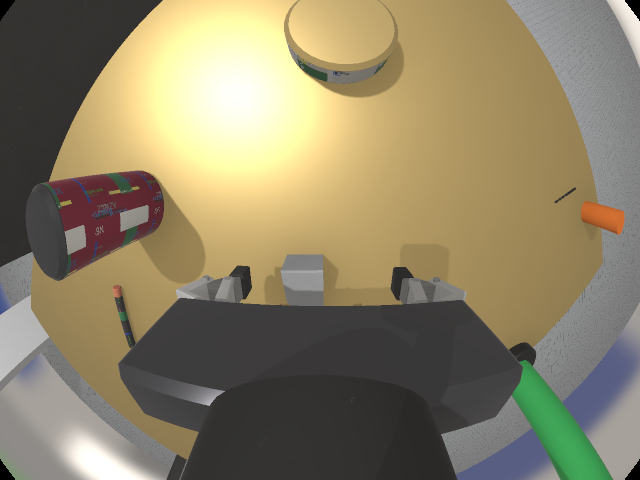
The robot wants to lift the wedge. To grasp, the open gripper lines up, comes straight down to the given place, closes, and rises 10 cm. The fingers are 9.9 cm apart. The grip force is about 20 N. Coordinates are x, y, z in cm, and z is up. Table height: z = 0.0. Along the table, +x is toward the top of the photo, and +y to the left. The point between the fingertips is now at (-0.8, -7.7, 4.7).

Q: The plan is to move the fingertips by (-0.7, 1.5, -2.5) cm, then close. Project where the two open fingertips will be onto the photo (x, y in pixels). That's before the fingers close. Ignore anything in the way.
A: (243, 271) and (365, 273)

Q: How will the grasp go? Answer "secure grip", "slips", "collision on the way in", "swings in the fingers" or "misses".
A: secure grip
